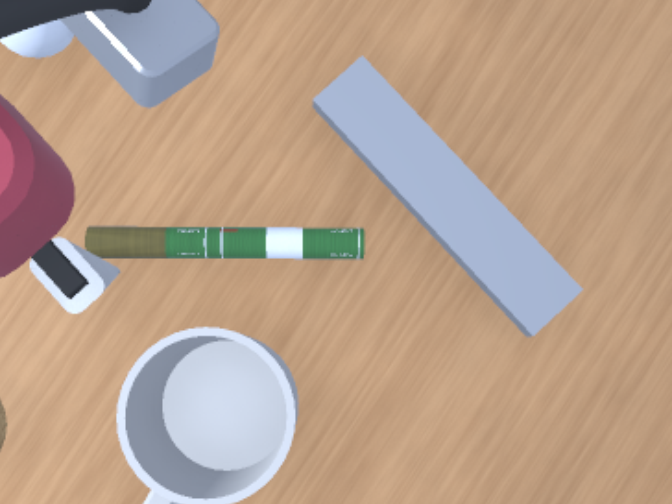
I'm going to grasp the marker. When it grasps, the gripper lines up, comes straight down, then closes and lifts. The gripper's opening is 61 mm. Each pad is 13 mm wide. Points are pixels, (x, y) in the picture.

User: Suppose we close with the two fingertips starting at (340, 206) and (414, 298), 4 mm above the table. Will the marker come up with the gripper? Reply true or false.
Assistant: false
